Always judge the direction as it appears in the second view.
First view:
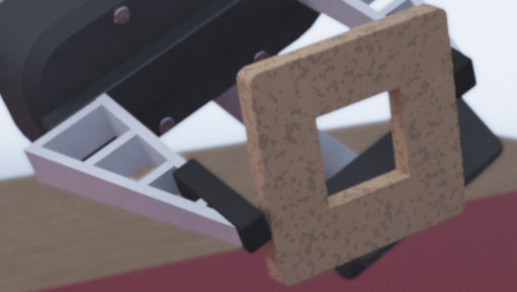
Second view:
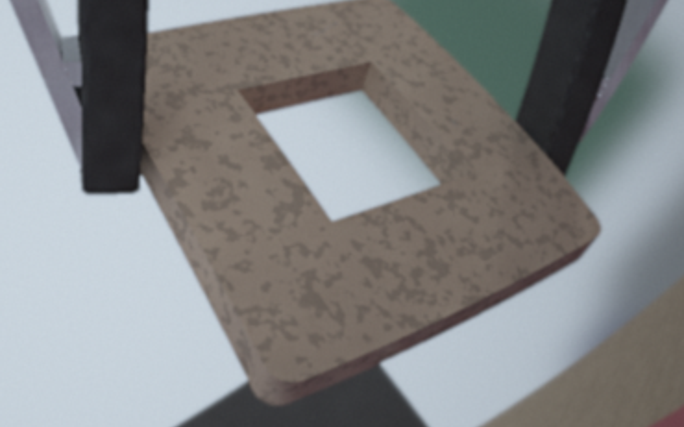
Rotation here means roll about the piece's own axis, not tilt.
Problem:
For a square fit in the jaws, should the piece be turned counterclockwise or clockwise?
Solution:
clockwise
